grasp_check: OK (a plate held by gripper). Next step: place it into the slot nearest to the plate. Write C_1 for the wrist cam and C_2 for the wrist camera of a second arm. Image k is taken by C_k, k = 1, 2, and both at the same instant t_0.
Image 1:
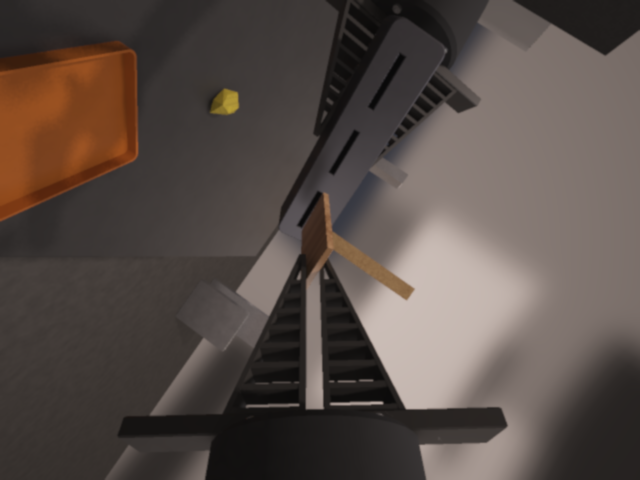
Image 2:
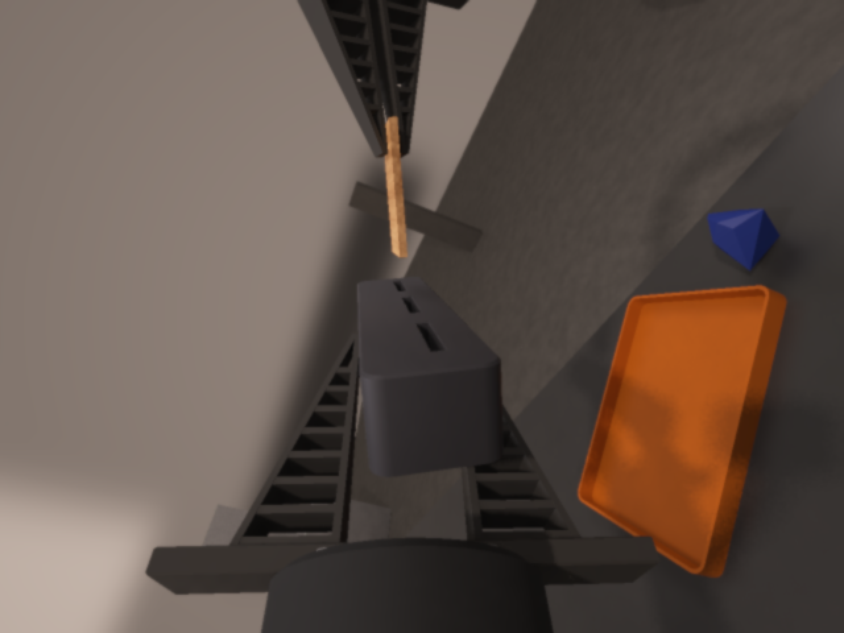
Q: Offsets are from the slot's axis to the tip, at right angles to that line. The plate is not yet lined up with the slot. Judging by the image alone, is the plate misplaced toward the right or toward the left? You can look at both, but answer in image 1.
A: Toward the right
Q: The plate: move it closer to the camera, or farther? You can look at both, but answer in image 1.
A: Farther
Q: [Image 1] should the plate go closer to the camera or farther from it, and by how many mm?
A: farther from the camera, 7 mm
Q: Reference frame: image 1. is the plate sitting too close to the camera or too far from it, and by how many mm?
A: too close to the camera, 7 mm
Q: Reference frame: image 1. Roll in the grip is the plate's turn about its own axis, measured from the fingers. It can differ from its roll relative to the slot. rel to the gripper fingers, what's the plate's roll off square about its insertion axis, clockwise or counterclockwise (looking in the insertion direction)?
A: clockwise
